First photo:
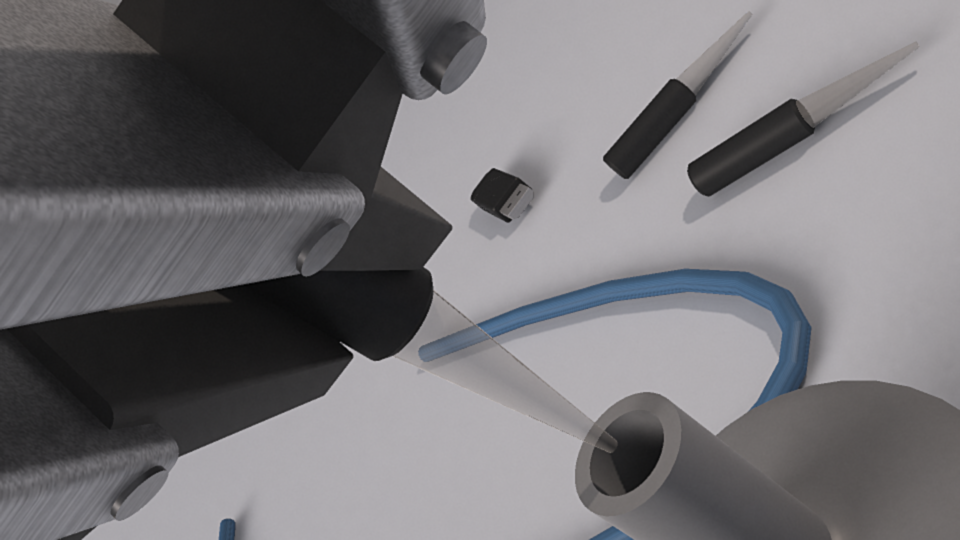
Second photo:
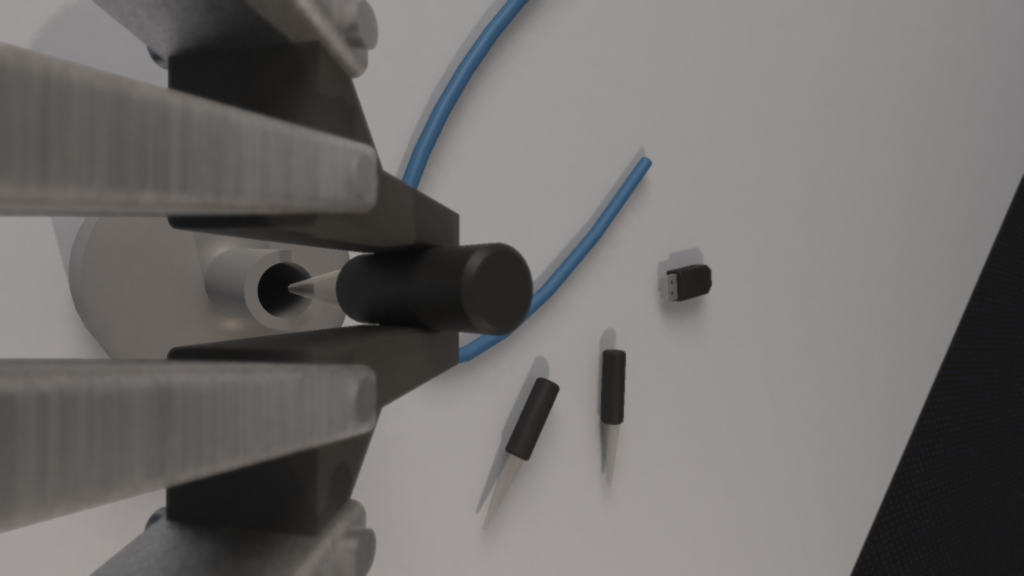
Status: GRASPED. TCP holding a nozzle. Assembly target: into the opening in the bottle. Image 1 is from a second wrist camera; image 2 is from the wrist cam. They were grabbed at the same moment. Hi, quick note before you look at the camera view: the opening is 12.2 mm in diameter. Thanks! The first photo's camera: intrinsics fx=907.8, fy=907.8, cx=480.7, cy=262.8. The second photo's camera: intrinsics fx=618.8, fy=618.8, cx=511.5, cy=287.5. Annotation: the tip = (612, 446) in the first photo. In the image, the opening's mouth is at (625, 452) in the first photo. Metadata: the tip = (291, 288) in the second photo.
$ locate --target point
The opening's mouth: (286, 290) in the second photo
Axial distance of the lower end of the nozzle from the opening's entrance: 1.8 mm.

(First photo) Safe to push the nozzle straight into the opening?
Not yet. Tilt the nozzle's tail end 2.9 degrees up in the image and 2.6 degrees towards the camera, pivoting on its tip. Then slide it straight in.
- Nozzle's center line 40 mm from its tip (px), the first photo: (358, 289)
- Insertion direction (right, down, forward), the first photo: [0.71, 0.55, 0.44]
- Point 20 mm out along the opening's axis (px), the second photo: (322, 296)
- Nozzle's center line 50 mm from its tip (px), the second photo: (417, 288)
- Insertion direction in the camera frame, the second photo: [-0.63, -0.06, 0.78]
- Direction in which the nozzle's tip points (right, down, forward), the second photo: [-0.65, 0.00, 0.76]
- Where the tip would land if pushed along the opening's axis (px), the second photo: (289, 287)
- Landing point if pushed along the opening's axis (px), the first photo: (621, 452)
